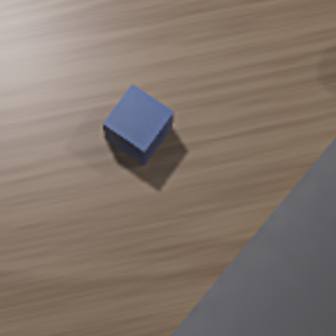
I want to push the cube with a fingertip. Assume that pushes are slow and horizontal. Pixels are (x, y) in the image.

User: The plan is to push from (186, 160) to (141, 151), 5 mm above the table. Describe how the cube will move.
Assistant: It slides, and turns clockwise by about 25° (seen from above).

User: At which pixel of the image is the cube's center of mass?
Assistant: (138, 125)

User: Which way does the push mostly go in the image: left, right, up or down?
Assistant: left
